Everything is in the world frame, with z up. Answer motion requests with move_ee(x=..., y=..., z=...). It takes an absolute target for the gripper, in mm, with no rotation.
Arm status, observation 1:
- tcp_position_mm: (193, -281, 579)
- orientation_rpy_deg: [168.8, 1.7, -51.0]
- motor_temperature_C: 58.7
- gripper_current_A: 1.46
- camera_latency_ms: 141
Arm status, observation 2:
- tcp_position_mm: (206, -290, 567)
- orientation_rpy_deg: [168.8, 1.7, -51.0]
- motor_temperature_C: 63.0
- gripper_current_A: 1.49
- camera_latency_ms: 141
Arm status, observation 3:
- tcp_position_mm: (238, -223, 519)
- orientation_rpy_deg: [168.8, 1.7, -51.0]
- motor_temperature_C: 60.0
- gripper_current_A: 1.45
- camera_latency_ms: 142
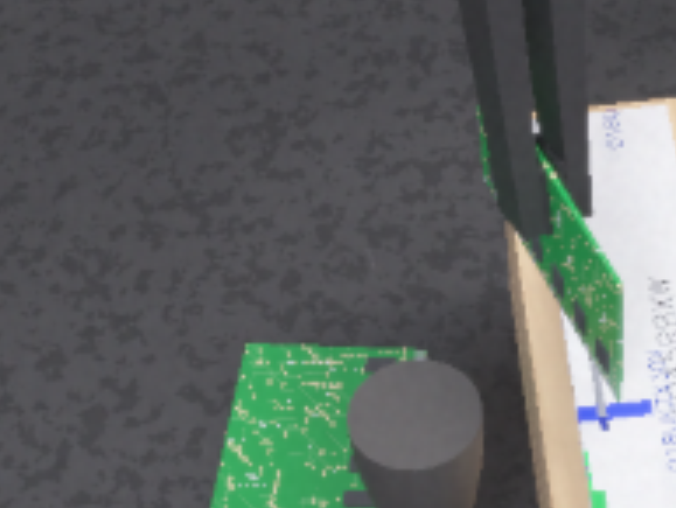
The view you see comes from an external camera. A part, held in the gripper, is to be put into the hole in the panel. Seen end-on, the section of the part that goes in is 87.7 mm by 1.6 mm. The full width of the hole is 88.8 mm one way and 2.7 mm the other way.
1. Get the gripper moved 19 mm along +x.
move_ee(x=257, y=-223, z=519)
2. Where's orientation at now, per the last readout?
[168.8, 1.7, -51.0]
